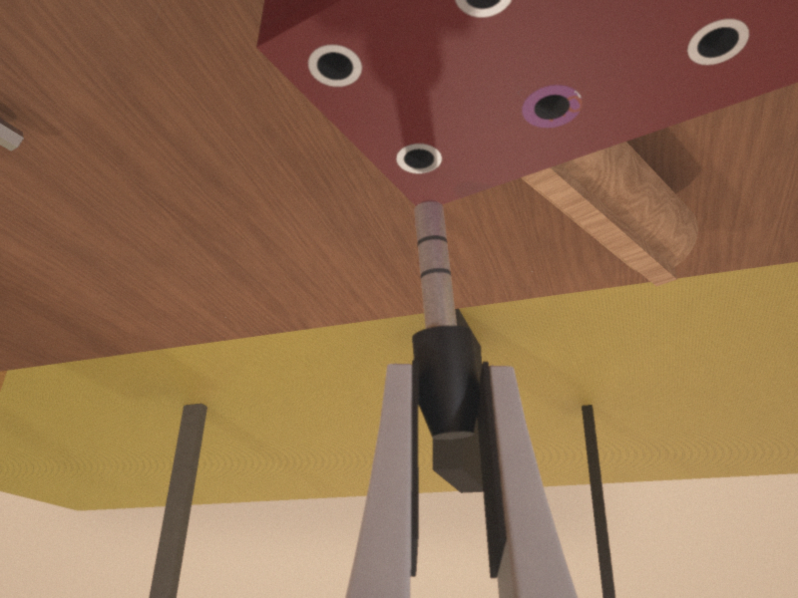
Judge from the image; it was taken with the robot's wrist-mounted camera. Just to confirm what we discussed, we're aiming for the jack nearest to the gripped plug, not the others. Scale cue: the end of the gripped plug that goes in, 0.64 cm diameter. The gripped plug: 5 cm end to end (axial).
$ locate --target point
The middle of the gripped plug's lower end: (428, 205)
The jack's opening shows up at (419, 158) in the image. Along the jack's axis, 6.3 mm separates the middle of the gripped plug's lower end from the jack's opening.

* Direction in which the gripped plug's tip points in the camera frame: [-0.08, -0.93, 0.37]
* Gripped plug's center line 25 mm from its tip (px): (439, 312)
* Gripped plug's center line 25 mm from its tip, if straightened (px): (428, 306)
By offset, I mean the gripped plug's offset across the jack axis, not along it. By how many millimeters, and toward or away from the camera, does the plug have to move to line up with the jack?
7.8 mm toward the camera.
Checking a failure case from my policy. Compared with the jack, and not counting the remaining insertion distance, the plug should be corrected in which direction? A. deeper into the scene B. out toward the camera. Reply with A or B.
B
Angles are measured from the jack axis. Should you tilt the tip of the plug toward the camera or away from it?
away
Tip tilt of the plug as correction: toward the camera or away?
As correction, the tip should be tilted 7° away from the camera.
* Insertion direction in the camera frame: [0.02, -0.88, 0.47]
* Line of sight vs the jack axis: 50°
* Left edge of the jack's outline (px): (403, 158)
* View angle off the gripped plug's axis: 61°
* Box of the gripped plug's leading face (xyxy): [418, 199, 438, 210]
